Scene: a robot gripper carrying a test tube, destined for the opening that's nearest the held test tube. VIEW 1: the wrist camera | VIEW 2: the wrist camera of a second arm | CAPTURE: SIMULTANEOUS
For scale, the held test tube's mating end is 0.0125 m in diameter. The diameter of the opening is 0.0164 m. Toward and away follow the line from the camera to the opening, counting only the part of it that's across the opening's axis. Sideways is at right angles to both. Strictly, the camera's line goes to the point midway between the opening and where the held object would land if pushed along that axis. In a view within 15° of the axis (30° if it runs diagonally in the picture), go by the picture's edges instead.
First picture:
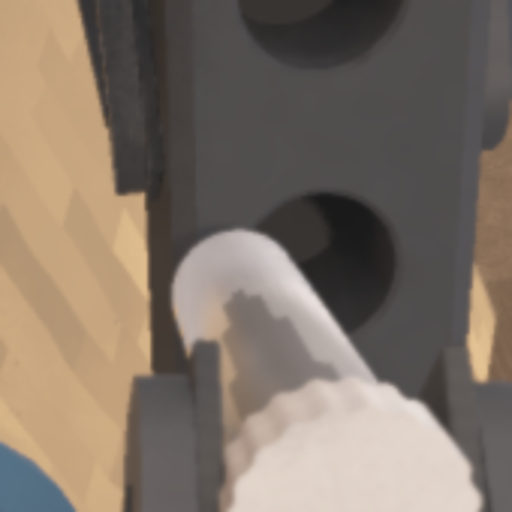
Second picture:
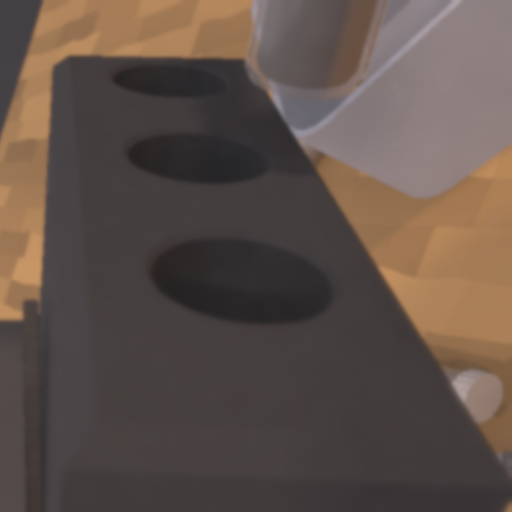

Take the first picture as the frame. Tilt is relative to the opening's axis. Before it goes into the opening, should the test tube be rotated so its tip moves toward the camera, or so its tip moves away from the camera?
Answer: It should be rotated so its tip moves toward the camera.

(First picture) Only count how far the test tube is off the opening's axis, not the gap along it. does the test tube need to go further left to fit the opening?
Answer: no

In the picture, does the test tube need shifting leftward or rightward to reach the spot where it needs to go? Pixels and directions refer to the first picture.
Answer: It needs shifting rightward.

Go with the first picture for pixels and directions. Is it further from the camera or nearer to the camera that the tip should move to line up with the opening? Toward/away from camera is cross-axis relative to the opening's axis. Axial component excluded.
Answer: Further

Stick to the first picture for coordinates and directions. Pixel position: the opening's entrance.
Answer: [318, 272]

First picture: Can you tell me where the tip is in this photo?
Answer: [234, 291]

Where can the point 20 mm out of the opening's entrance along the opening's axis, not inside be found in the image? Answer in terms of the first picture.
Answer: [349, 336]

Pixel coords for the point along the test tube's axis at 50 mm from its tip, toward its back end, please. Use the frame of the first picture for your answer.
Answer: [313, 451]

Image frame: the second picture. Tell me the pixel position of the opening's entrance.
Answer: [197, 153]

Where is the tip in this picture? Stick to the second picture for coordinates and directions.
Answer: [302, 78]

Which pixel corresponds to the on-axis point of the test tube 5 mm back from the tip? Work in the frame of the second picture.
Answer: [314, 31]

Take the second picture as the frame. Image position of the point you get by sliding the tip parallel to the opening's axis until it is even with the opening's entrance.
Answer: [283, 160]

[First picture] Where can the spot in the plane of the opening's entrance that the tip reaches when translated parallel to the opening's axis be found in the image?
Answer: [225, 263]

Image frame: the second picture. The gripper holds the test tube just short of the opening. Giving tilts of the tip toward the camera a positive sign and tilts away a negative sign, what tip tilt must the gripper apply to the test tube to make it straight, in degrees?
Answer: +5°

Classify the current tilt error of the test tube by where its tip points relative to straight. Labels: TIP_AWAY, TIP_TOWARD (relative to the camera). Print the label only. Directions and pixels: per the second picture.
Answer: TIP_AWAY
